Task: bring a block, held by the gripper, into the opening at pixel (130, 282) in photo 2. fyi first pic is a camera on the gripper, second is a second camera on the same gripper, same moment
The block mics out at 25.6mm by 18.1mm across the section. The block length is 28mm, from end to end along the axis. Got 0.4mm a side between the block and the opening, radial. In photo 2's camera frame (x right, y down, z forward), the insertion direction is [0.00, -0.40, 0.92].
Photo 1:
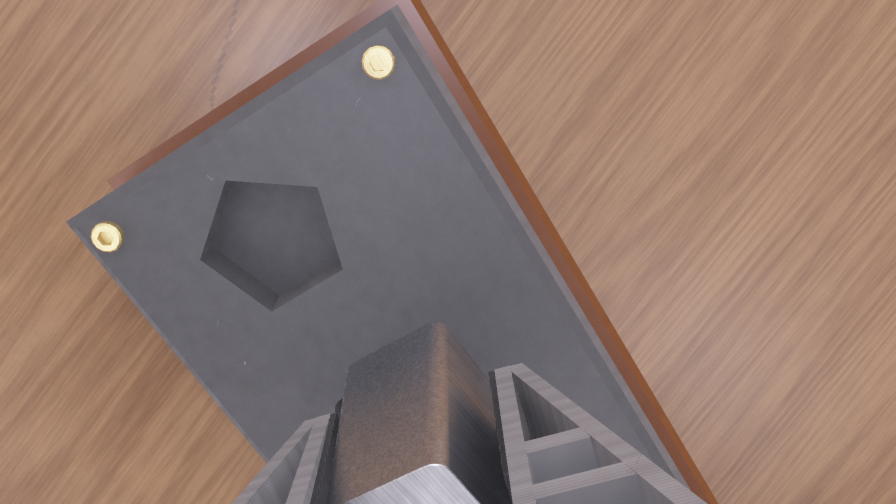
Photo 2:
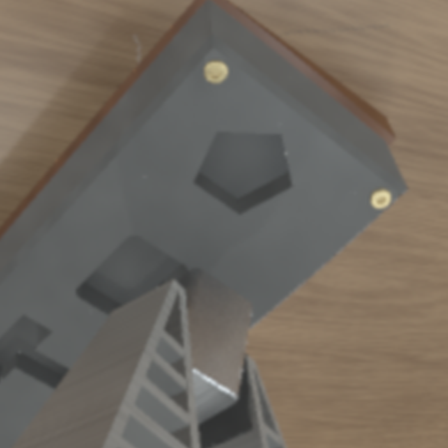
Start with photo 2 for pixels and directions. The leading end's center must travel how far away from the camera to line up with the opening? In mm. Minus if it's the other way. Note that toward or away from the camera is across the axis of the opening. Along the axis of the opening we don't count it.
2
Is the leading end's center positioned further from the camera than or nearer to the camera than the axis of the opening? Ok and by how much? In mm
2 mm nearer
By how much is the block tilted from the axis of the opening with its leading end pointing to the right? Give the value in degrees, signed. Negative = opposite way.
11
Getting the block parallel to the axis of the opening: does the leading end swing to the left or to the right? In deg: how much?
11° left
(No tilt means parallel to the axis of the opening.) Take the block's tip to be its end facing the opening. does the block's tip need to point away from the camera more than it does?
yes
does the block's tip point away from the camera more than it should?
no
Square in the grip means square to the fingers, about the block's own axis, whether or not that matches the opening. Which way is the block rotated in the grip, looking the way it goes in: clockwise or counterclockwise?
counterclockwise
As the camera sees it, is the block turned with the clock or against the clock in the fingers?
against
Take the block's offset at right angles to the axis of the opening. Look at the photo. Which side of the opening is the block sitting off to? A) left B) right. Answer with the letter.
B
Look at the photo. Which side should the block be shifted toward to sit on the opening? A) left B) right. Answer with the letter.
A
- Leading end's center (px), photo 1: (435, 396)
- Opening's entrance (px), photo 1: (413, 435)
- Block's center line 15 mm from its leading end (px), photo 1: (435, 468)
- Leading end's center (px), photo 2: (193, 311)
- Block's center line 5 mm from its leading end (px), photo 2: (189, 326)
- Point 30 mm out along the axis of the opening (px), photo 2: (123, 368)
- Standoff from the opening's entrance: 12 mm
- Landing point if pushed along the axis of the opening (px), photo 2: (192, 279)
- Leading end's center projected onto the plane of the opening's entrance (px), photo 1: (435, 360)
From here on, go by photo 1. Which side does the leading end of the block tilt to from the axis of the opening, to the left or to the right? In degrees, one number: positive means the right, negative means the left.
0
